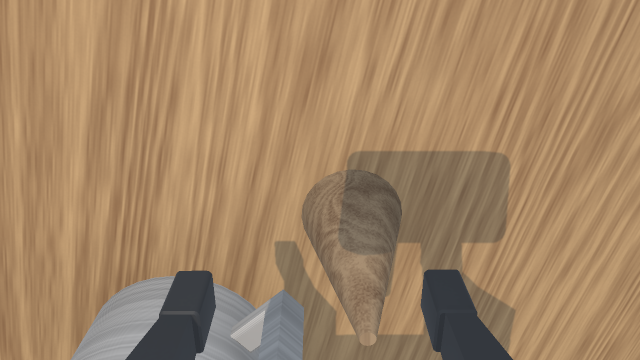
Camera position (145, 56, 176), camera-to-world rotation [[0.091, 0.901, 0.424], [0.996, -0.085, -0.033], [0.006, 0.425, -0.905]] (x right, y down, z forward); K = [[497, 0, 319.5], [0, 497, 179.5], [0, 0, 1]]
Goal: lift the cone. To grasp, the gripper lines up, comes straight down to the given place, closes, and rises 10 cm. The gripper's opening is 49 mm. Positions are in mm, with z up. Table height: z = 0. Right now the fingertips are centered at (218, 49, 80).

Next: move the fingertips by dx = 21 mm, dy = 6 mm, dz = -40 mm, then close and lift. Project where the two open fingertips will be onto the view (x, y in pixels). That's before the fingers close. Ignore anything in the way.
(267, 263) and (417, 262)

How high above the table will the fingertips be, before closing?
40 mm

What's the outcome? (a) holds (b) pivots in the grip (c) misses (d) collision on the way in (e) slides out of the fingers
a
